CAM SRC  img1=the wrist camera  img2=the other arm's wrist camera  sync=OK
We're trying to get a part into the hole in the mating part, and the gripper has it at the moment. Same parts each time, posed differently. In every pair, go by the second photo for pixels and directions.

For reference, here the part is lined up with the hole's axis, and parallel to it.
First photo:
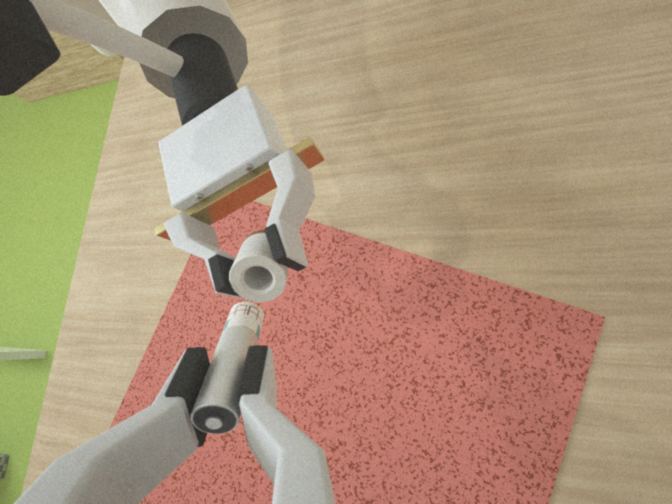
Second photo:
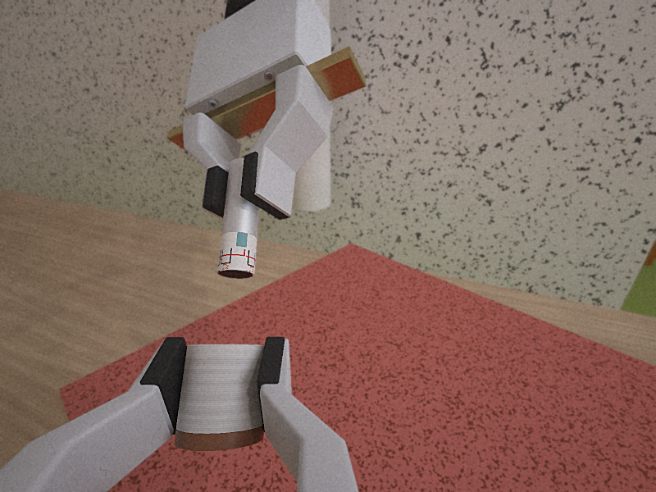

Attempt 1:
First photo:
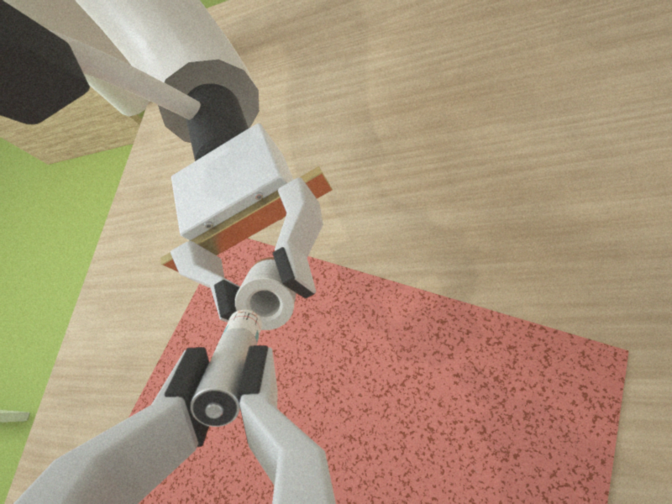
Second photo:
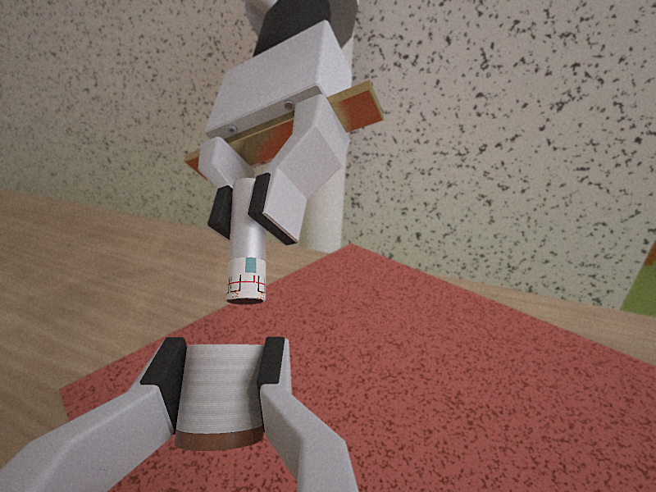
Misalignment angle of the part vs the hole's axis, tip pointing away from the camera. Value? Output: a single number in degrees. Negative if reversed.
-1

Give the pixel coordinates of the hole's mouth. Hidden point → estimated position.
(229, 345)

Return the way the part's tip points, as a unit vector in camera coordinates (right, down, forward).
[0.05, 0.94, -0.34]

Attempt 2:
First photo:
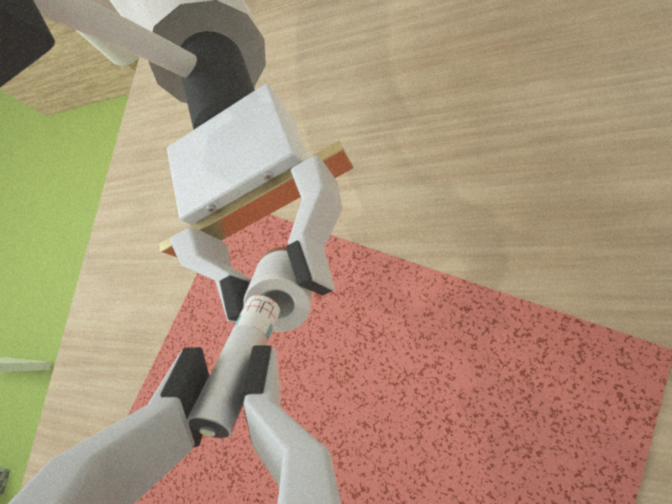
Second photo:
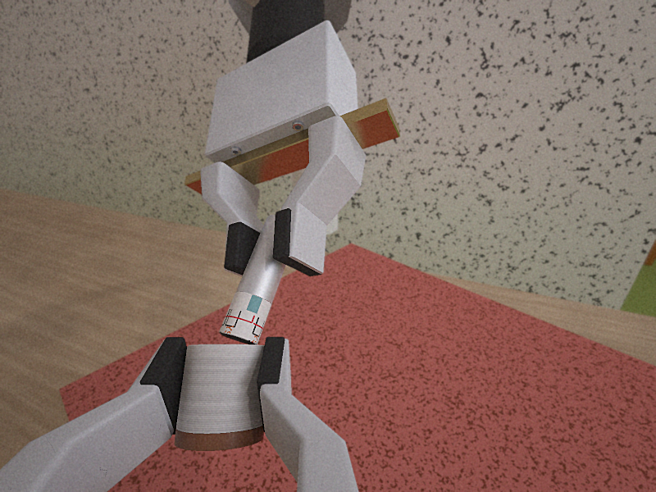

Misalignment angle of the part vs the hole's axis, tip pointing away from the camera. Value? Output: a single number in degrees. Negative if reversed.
-2

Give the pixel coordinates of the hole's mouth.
(229, 345)

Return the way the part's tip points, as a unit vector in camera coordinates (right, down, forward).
[-0.26, 0.86, -0.43]
